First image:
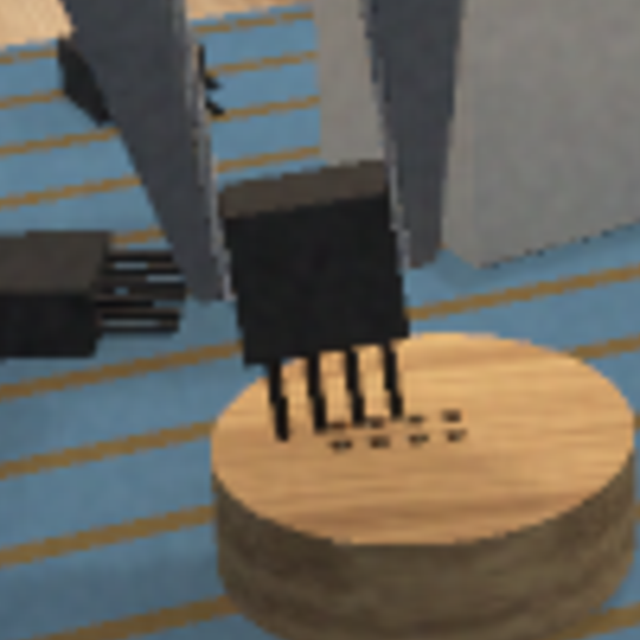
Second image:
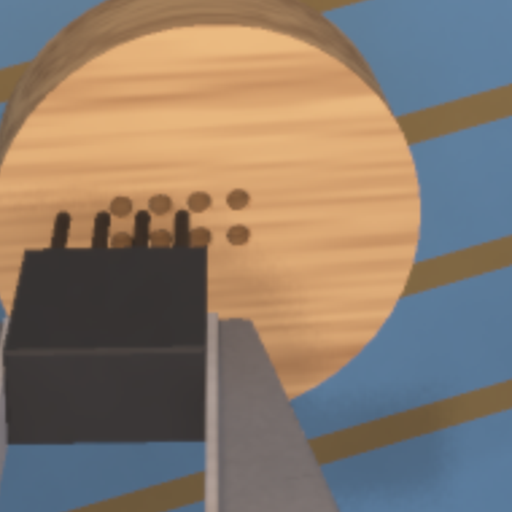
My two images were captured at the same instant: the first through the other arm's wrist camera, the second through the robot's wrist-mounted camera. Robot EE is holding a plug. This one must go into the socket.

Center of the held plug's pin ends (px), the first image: (339, 417)
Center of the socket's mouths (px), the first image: (396, 430)
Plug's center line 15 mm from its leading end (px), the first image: (316, 272)
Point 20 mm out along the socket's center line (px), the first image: (388, 232)
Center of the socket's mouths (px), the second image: (180, 222)
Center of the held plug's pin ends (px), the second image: (123, 235)
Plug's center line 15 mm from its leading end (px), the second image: (112, 332)
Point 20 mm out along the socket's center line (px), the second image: (199, 351)
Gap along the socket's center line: 1.7 mm
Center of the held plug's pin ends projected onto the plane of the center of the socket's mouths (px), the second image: (122, 225)
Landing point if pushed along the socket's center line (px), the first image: (340, 434)
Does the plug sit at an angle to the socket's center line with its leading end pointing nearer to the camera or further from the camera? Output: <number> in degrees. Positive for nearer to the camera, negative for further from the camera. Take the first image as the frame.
0
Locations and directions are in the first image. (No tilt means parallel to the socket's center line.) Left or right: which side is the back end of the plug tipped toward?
Left
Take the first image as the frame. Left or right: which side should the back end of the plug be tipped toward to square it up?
Right
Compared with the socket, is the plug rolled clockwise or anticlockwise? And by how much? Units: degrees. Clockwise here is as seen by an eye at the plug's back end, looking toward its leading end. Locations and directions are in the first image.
0°
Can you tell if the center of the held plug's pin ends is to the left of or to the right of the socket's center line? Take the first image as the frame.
Left
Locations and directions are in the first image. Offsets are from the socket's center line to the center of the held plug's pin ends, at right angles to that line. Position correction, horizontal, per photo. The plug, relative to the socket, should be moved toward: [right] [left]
Right
